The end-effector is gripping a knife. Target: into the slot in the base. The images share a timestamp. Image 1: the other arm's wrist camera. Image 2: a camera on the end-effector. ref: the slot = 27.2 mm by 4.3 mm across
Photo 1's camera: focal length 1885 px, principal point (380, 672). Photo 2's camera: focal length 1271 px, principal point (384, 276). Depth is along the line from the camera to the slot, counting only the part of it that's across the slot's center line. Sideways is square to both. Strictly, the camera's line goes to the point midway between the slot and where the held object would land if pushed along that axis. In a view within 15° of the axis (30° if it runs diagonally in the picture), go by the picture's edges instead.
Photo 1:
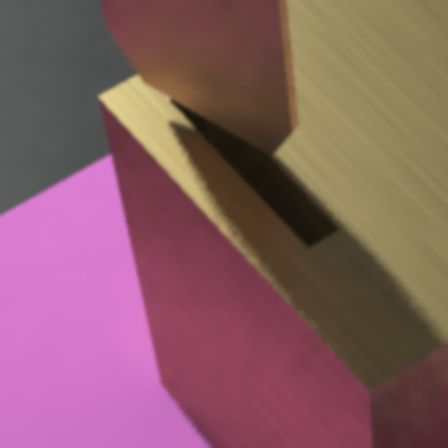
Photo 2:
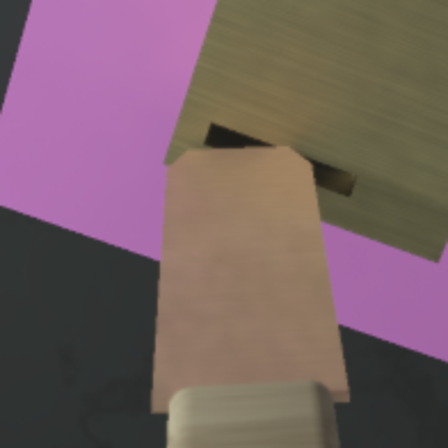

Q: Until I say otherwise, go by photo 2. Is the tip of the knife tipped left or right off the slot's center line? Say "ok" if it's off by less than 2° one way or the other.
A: left
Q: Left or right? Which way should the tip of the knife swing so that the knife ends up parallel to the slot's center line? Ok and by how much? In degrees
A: right, 10°
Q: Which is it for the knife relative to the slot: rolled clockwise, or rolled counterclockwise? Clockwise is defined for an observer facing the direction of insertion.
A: counterclockwise
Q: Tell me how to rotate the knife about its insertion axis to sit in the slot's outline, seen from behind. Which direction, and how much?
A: Clockwise, 21 degrees
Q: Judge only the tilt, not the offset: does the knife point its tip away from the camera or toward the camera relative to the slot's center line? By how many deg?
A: toward, 6°
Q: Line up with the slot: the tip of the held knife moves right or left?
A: right
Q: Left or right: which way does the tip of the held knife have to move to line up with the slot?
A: right
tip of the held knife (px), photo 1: (209, 117)
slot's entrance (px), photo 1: (252, 163)
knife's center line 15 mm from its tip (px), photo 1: (195, 37)
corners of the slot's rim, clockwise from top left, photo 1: (168, 100), (200, 83), (340, 229), (308, 248)
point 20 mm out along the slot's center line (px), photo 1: (235, 25)
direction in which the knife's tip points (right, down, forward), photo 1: [0.01, 0.27, 0.96]
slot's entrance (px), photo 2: (281, 160)
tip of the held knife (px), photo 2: (238, 149)
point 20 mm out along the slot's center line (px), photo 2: (271, 194)
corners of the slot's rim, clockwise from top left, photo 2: (210, 121), (358, 176), (349, 197), (203, 144)
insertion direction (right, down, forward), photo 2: [0.00, -0.36, 0.93]
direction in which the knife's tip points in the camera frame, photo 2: [-0.12, -0.50, 0.86]
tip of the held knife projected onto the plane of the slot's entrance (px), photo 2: (239, 147)
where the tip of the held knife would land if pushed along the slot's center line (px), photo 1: (210, 125)
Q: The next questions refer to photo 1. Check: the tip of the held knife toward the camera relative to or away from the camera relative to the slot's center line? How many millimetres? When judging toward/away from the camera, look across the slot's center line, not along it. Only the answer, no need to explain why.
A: away, 6 mm
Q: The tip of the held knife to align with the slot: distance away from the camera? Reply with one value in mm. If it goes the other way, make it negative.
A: -6
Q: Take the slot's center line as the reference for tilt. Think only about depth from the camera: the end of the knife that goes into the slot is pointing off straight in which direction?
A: Away from the camera
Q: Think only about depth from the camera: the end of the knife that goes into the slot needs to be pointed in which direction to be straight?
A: Toward the camera
